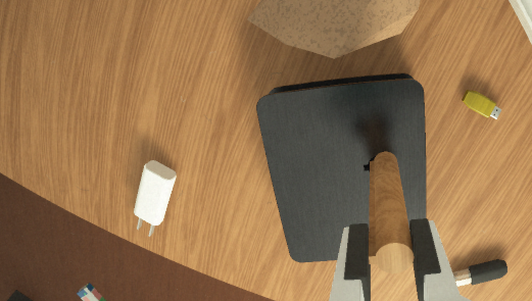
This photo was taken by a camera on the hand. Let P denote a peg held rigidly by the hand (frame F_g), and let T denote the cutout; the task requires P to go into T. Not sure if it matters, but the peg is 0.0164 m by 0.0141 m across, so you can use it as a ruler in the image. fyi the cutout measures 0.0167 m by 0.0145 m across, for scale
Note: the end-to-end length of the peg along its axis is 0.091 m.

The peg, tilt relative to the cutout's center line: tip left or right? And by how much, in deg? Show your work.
Tip at [385, 162]
50 mm back along its center line: [389, 203]
If it were straight, that would be at [394, 202]
The difference has a component of 4.5 px left
At about 2.15 px/mm, that's 4.5 / 2.15 = 2.1 mm
Its rear end leans asin(2.1 / 50) = 2° that way, so its tip points right
Final answer: Right, 2°

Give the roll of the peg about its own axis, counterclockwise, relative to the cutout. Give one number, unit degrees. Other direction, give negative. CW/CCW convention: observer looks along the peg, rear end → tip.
1

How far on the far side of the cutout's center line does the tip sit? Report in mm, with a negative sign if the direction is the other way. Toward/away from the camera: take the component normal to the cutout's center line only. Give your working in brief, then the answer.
Tip at [385, 162], cutout at [379, 166]
Gap along the axis ≈ 0.5 mm
Pushed straight in, it lands at [385, 162]
Its miss has a component of 3.0 px closer to the camera
Scale that way ≈ 1.54 px/mm
Offset = 3.0 / 1.54 = 1.9 mm
Final answer: -1.9
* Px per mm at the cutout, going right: 1.7
